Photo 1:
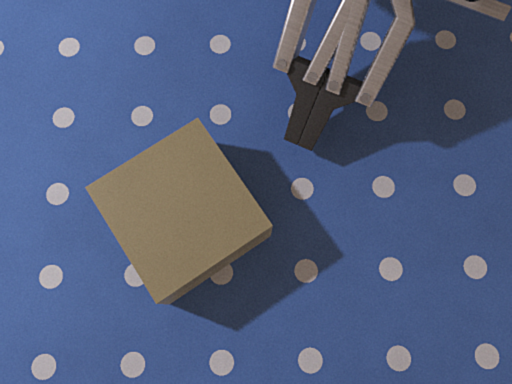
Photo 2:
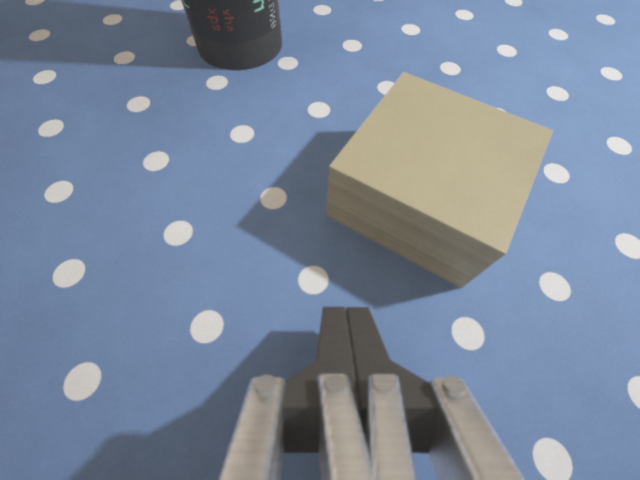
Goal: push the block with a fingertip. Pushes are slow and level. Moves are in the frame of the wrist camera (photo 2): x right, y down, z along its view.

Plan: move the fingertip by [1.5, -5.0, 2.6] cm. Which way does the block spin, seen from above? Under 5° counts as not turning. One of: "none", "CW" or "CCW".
CW

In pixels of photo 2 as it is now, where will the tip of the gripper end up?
[377, 184]

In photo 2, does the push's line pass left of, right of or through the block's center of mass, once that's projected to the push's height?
Left of it

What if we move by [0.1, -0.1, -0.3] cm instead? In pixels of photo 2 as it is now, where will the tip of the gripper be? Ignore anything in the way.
[349, 324]
